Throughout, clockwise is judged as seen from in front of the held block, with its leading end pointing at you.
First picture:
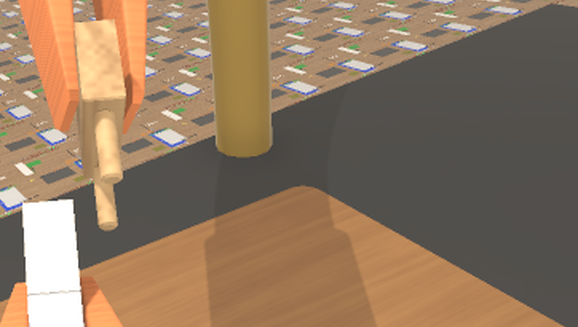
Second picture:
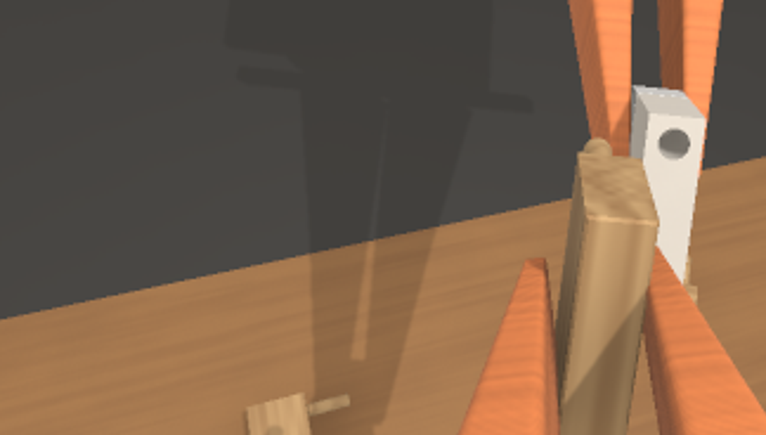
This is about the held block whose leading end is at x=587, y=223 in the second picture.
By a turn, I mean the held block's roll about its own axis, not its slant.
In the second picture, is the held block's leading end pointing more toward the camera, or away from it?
Away
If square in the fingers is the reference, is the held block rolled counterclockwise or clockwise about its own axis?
Counterclockwise
